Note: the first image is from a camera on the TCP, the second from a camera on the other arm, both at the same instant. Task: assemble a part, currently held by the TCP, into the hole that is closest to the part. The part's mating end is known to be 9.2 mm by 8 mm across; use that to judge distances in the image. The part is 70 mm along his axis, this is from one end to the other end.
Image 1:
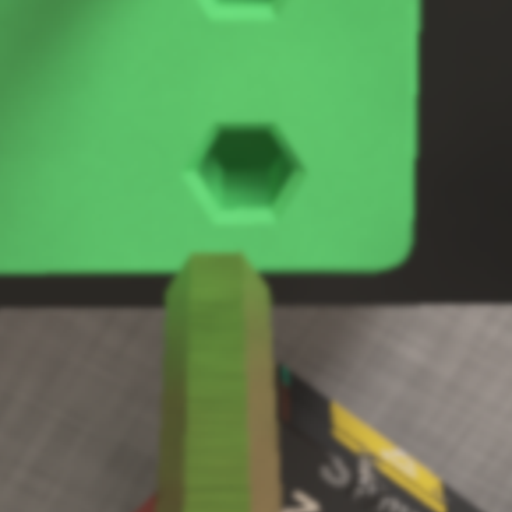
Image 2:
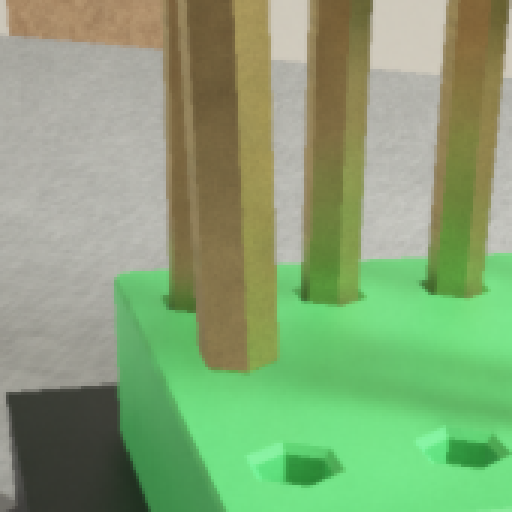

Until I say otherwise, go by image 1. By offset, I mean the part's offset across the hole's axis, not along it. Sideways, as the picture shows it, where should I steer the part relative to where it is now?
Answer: Further right
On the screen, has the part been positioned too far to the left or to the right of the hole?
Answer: It has been positioned too far to the left.
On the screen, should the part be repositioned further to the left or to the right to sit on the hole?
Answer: It should be repositioned further to the right.
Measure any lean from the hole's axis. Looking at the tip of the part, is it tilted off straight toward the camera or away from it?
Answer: Toward
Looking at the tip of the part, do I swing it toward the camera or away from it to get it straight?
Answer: Away
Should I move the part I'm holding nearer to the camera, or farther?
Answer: I should move it nearer.
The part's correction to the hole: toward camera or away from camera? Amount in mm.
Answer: Toward camera, 6.2 mm.
